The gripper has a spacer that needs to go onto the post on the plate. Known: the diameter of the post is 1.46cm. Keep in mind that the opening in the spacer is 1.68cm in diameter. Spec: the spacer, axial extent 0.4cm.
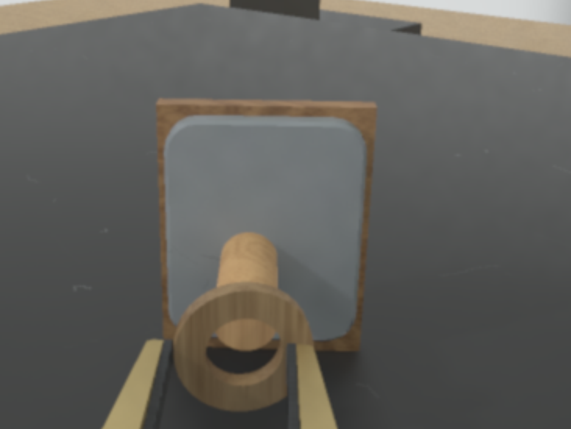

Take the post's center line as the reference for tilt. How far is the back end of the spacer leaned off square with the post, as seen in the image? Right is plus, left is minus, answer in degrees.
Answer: 9°
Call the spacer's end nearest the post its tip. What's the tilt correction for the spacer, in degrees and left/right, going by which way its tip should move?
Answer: 9° right
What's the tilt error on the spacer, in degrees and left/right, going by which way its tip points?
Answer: 9° left
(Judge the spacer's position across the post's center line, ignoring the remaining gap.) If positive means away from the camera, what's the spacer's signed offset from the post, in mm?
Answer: +3 mm
